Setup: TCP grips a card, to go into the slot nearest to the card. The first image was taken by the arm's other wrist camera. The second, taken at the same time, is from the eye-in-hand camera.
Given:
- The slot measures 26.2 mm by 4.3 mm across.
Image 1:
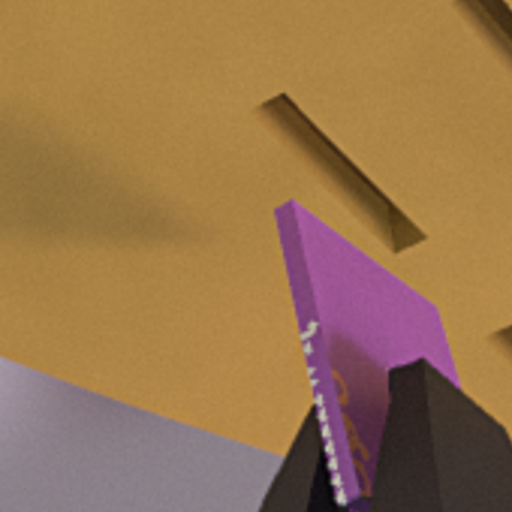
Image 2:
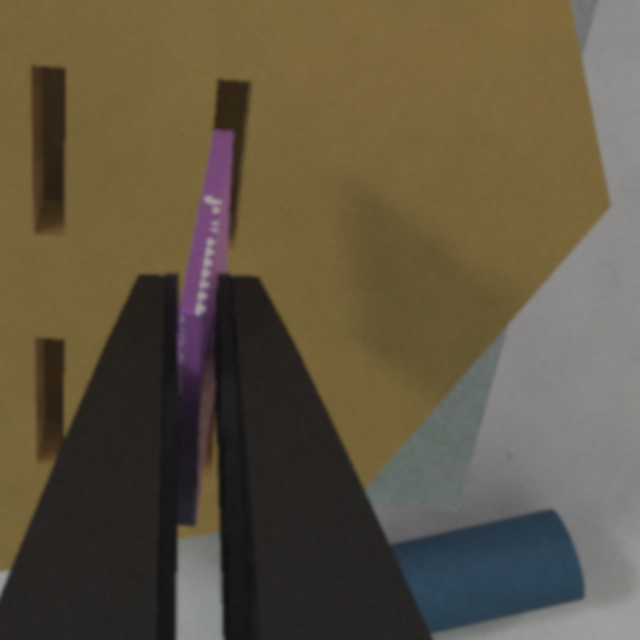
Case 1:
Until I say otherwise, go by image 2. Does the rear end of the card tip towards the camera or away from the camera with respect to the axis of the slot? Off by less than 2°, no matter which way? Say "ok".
towards
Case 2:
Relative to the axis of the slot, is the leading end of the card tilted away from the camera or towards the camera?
away
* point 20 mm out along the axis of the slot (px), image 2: (225, 277)
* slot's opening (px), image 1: (341, 178)
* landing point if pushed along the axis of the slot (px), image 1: (350, 178)
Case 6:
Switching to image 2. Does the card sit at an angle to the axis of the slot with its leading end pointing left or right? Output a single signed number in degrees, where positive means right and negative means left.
4
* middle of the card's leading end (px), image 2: (219, 221)
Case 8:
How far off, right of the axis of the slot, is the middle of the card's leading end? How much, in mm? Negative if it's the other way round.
-1
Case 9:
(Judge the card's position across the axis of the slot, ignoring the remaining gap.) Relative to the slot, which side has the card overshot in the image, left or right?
Left
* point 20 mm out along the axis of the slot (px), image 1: (355, 331)
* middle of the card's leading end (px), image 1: (359, 260)
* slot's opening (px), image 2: (226, 168)
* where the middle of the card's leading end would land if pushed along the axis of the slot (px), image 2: (221, 164)
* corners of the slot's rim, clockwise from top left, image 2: (217, 78), (252, 81), (235, 250), (203, 247)
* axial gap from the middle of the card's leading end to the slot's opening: 11 mm
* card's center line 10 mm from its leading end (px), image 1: (380, 341)
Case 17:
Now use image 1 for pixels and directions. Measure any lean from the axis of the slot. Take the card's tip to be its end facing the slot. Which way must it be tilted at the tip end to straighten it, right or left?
right
